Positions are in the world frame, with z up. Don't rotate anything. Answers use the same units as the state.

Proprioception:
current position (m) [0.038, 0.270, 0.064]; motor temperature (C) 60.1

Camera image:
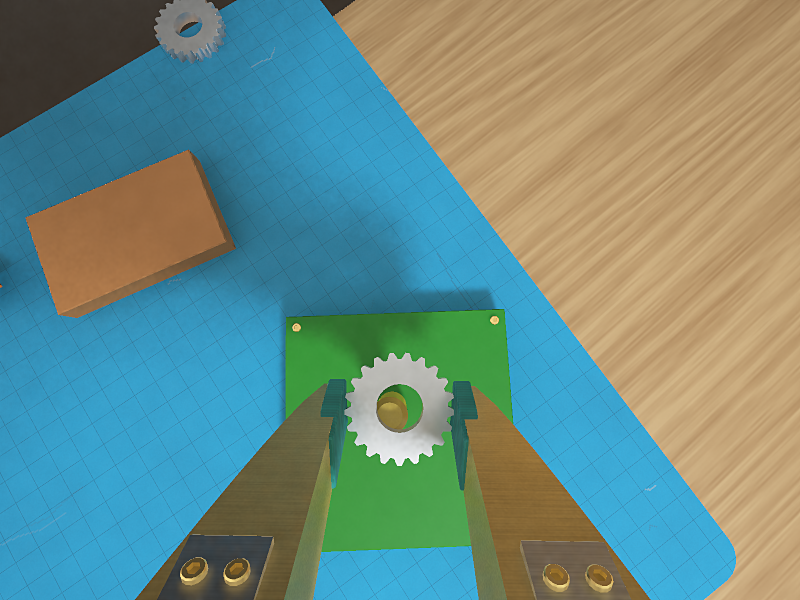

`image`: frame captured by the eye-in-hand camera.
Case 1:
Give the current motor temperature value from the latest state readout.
60.1 C
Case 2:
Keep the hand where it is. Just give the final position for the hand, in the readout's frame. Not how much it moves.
[0.038, 0.270, 0.064]
